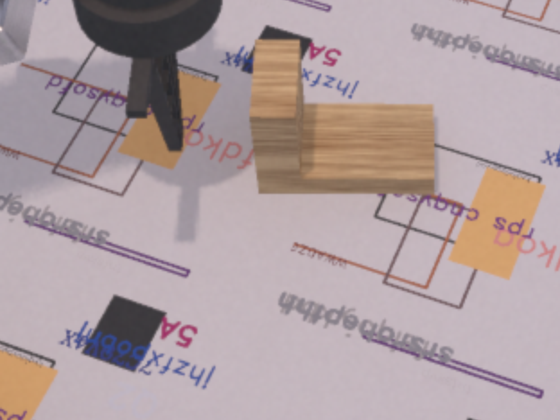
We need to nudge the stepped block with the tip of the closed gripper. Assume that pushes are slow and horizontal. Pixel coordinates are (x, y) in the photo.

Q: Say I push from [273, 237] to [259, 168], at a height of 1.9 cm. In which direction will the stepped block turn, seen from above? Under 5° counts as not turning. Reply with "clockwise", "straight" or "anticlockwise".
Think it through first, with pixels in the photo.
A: In the photo, it goes mostly up.
The center of mass is at [314, 130]. Projected to the push's height, it's at [314, 135].
The push's line passes left of the center of mass.
Pushing up, left of the center of mass, turns it clockwise.
Answer: clockwise
